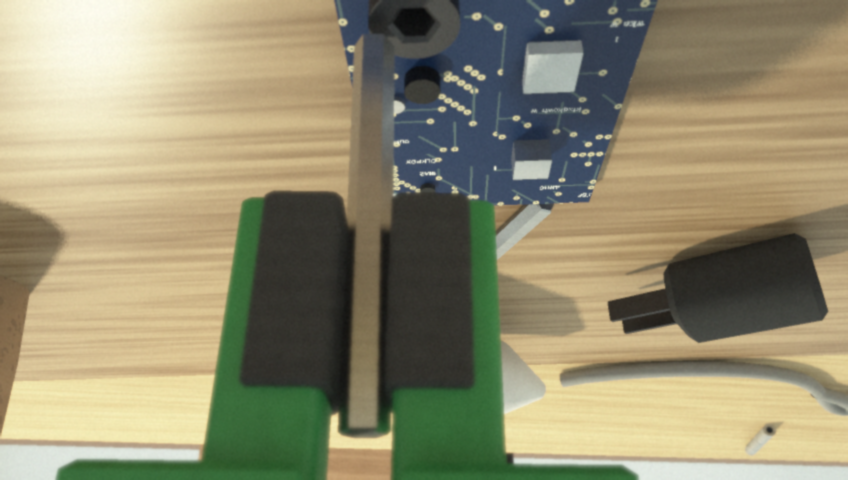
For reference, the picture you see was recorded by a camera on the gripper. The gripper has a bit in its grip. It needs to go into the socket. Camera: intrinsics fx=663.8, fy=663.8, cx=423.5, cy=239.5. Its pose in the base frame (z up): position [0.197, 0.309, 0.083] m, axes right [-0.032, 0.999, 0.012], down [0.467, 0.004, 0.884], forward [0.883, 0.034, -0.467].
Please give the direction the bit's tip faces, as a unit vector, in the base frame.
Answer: [-0.04, 0.00, -1.00]

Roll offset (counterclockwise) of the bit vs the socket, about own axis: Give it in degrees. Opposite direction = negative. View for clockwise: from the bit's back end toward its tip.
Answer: -3

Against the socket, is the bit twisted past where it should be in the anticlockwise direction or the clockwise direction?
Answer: clockwise

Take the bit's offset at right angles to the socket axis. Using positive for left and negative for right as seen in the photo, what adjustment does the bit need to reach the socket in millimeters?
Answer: -5.6 mm

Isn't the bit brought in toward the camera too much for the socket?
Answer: No

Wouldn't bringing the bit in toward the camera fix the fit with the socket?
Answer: Yes

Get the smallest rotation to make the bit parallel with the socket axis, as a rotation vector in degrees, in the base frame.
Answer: [0, -2, 0]

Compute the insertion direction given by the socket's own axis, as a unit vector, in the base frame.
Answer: [0.00, 0.00, -1.00]

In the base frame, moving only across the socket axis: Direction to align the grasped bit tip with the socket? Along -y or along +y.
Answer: +y

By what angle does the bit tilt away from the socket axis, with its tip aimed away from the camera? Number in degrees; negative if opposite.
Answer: -2

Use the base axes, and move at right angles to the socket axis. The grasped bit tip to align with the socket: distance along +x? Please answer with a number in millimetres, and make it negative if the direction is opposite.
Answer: -1.8
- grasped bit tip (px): (374, 44)
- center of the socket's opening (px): (414, 25)
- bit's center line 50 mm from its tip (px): (365, 397)
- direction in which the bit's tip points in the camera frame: [-0.01, -0.90, 0.44]
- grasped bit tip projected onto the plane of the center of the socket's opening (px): (374, 34)
